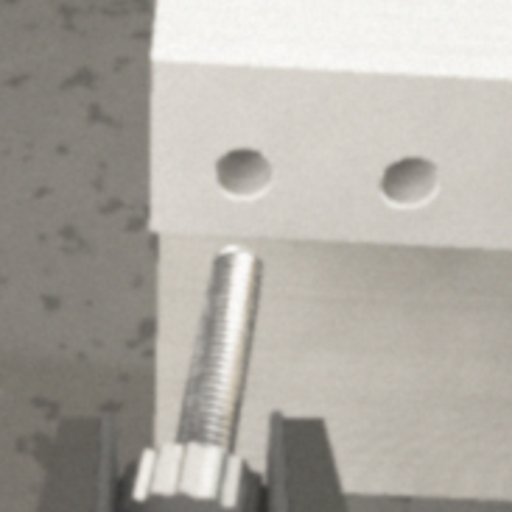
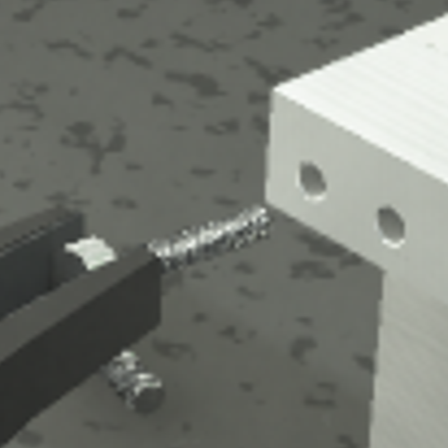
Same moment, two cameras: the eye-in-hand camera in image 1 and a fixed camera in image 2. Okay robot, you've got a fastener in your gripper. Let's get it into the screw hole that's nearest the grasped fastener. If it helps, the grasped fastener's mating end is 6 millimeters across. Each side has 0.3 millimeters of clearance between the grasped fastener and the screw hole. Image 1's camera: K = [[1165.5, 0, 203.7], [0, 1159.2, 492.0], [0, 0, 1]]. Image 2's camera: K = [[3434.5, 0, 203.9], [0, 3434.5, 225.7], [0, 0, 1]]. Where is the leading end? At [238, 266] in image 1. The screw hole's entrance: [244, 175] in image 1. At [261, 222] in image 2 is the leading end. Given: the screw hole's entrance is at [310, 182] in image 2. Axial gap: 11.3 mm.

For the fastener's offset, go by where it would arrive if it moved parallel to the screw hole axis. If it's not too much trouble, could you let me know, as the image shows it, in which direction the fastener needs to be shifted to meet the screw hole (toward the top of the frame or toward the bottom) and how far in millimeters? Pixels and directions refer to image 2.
Toward the top of the frame, 3.0 mm
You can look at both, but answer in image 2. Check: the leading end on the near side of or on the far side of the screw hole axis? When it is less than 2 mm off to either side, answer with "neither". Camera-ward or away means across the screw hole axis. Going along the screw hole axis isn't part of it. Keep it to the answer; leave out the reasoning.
far side
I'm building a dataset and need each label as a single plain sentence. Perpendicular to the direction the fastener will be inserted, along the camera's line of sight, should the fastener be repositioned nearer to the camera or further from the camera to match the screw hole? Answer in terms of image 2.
It should be repositioned nearer to the camera.
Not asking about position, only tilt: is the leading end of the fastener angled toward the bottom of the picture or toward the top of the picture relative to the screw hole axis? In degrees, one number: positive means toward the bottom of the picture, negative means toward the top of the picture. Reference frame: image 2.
4.0
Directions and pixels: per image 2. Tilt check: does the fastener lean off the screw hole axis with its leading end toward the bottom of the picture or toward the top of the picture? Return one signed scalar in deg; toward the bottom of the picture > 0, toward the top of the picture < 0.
4.0
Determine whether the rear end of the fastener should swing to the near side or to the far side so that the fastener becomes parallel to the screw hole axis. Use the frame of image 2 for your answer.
near side
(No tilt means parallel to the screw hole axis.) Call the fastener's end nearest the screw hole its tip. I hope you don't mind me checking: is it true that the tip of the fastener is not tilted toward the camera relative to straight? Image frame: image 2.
No
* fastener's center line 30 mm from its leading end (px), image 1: [200, 466]
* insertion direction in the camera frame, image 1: [0.02, -0.77, 0.64]
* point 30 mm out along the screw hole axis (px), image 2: [184, 237]
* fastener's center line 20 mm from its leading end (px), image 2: [167, 255]
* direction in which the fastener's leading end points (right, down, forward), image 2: [0.80, -0.28, 0.53]
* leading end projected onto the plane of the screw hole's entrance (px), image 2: [308, 202]
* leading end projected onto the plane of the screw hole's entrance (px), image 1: [238, 204]
